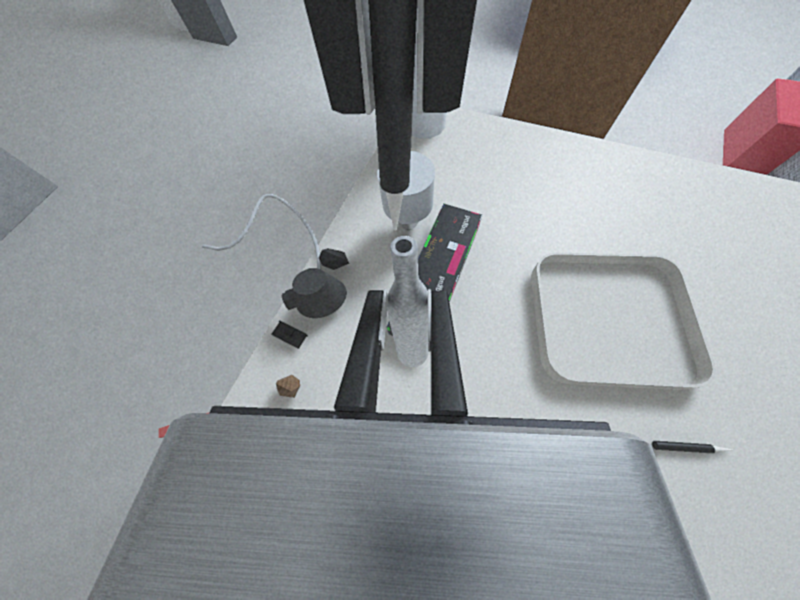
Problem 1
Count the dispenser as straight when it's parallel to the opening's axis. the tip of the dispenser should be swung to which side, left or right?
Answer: right
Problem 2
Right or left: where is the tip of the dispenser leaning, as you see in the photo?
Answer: left
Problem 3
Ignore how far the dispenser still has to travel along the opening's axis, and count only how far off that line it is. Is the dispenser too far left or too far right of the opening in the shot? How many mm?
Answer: Left, 2 mm
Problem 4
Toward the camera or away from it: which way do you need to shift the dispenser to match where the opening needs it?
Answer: Toward
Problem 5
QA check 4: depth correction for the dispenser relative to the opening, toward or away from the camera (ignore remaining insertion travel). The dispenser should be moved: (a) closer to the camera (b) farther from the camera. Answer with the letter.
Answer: a
